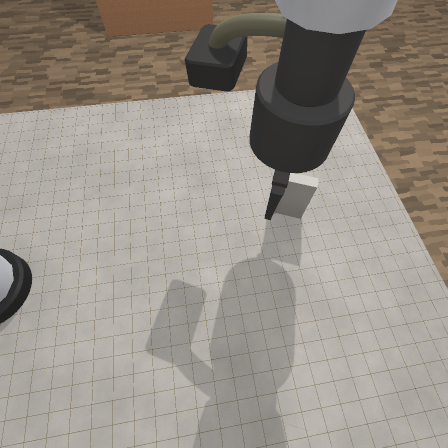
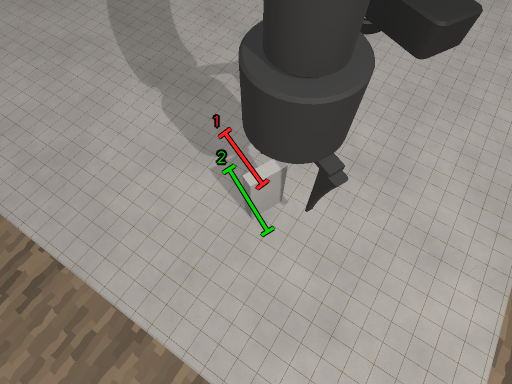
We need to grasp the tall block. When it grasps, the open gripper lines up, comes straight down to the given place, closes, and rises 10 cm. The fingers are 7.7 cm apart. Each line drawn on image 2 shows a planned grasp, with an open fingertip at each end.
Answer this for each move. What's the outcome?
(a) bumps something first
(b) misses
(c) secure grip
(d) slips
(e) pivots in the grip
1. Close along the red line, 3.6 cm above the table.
a
